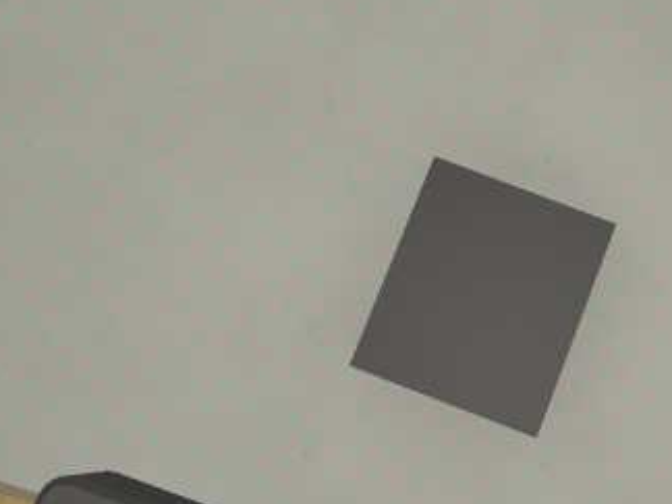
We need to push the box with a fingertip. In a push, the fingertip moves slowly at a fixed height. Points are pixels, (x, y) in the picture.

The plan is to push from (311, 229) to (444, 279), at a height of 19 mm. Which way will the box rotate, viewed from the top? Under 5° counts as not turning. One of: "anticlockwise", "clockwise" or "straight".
straight
